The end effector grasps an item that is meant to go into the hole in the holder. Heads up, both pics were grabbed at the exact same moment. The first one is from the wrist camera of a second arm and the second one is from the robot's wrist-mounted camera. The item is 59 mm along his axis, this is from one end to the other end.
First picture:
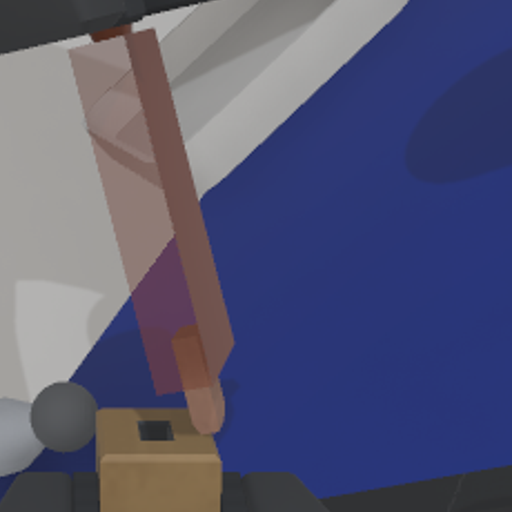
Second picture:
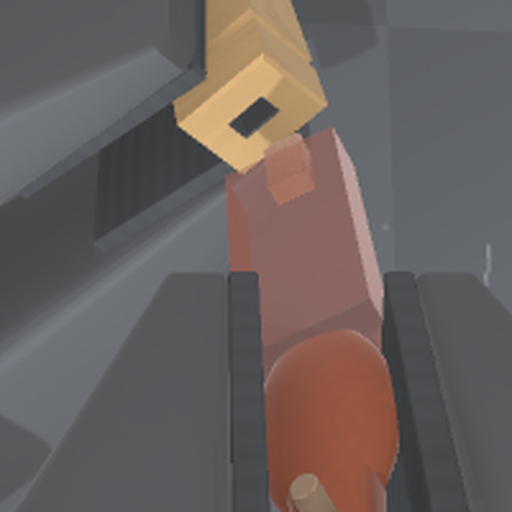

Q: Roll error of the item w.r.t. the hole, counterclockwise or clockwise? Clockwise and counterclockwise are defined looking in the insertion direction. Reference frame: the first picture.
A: Clockwise
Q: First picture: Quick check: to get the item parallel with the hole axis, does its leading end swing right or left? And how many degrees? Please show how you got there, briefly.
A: Leading end at [212, 427]
30 mm back along its center line: [118, 58]
If it were straight, that would be at [217, 46]
The difference has a component of 99.5 px left
At about 13.06 px/mm, that's 99.5 / 13.06 = 7.6 mm
Its rear end leans asin(7.6 / 30) = 15° that way, so its leading end points right
Answer: 15° left
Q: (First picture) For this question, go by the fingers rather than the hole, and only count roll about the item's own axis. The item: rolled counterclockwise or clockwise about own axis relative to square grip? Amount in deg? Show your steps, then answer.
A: Across its leading end, its midline runs from [203, 428] to [221, 426]
Square in the fingers, that would run from [205, 426] to [219, 427]
So it's rolled about 28° counterclockwise
Answer: 28° counterclockwise
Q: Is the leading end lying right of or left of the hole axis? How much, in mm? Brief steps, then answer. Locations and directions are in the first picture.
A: Leading end at [212, 427], hole at [155, 430]
Gap along the axis ≈ 0.3 mm
Pushed straight in, it lands at [212, 431]
Its miss has a component of 57.2 px right
Scale that way ≈ 12.76 px/mm
Offset = 57.2 / 12.76 = 4.5 mm
Answer: 4.5 mm right
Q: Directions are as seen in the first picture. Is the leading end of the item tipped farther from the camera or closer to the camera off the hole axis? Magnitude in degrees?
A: 2° closer
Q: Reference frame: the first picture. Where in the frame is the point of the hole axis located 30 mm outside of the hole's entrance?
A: [158, 50]
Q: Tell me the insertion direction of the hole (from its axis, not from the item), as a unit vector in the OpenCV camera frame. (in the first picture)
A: [0.00, 0.99, 0.11]
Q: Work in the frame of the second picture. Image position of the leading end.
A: [285, 145]
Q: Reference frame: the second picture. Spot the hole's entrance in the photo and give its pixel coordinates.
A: [254, 117]
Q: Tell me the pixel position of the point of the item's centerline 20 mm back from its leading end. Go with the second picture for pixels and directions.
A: [303, 263]
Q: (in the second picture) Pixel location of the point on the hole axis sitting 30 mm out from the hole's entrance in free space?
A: [327, 377]
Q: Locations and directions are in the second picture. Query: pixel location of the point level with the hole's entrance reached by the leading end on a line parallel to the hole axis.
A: [285, 143]
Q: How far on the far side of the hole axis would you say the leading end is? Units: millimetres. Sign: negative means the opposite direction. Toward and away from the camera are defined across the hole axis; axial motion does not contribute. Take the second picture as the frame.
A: 4.0
